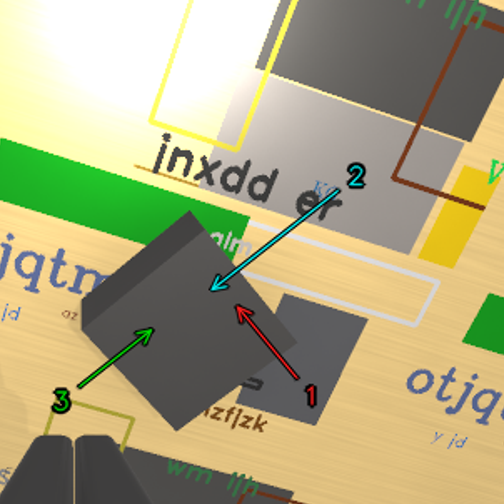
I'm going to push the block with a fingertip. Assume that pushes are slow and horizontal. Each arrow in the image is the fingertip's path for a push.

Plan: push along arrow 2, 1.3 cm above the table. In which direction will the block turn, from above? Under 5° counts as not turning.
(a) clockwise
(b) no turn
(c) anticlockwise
b
